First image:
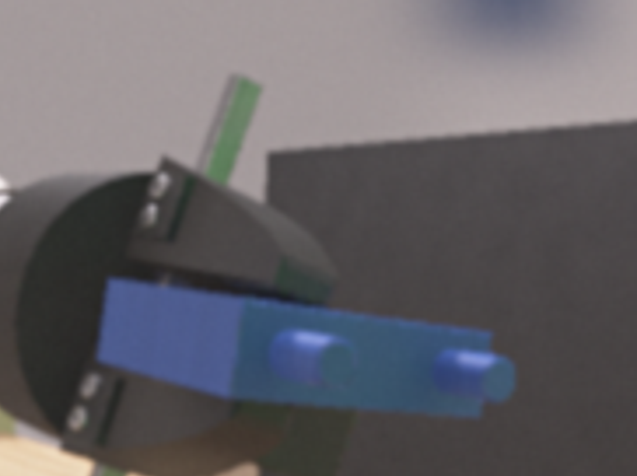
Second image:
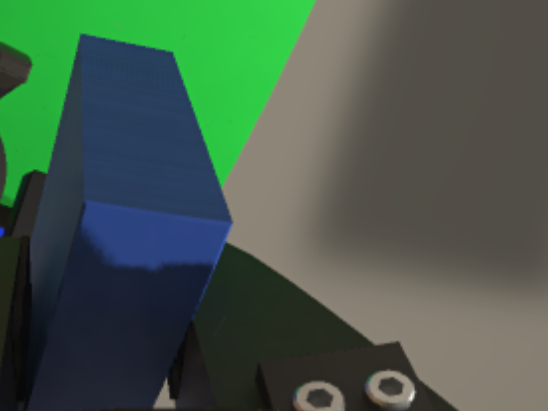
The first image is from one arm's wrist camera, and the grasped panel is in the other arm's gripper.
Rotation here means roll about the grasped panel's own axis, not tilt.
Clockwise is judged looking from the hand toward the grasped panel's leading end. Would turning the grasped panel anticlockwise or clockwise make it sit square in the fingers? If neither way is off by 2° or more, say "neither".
anticlockwise
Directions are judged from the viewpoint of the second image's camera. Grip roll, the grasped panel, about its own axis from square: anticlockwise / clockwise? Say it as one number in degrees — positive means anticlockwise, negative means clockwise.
-12.4
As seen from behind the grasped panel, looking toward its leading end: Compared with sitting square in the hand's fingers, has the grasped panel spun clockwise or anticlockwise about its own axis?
clockwise
